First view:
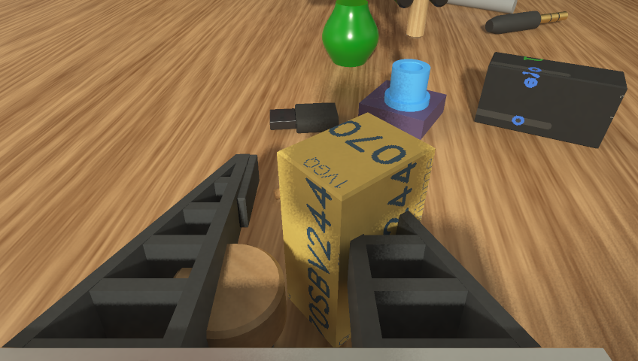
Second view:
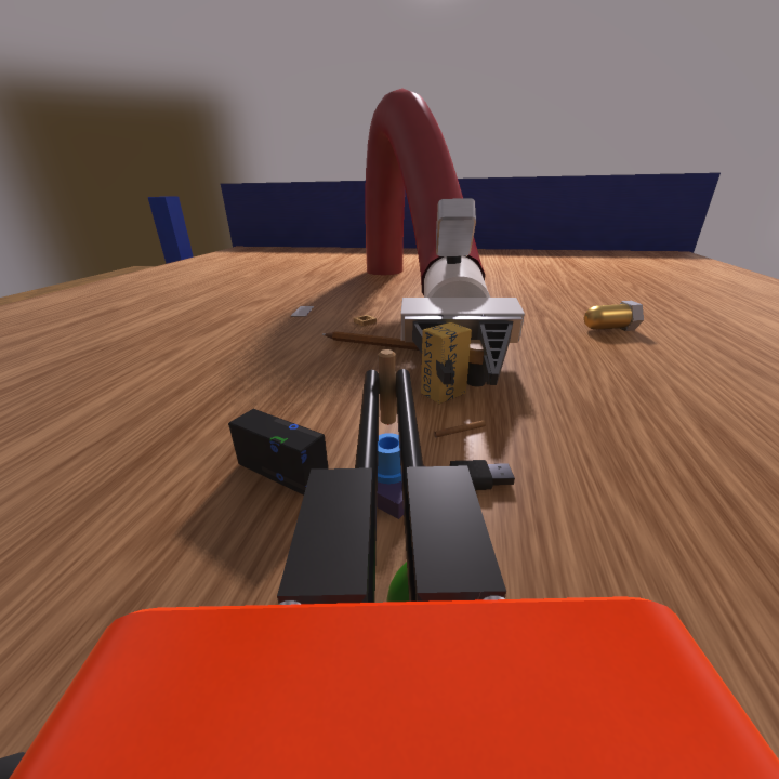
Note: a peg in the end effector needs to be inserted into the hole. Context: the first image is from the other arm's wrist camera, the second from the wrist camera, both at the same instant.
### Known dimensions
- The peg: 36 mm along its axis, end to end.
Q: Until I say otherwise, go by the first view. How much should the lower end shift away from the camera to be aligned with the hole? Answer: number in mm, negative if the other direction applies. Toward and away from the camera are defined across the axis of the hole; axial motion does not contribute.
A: -0.9
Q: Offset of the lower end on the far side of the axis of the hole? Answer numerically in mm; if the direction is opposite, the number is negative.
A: 0.9
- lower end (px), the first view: [414, 36]
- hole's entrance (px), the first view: [411, 66]
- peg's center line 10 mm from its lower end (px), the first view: [417, 12]
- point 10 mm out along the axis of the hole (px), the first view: [414, 44]
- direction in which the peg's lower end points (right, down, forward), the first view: [0.00, 0.80, 0.60]
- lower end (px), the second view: [388, 421]
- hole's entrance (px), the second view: [388, 442]
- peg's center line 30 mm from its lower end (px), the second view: [387, 364]
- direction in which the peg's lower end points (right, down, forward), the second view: [0.02, 0.88, 0.47]
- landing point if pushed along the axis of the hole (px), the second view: [388, 443]
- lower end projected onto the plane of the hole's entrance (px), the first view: [410, 65]
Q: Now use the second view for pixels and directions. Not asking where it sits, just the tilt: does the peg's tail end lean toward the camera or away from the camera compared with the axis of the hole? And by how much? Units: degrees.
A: toward, 0.2 degrees
